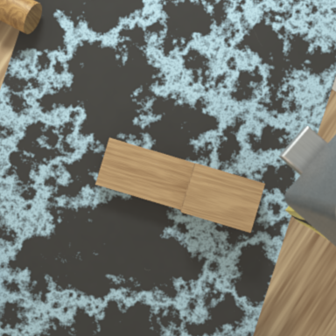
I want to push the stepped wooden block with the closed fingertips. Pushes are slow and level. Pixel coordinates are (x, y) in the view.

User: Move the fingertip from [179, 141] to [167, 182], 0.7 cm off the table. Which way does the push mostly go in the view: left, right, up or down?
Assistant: down

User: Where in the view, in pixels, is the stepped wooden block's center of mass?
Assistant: [192, 187]

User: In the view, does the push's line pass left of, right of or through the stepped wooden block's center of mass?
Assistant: Left of it

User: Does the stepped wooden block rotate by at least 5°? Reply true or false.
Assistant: true
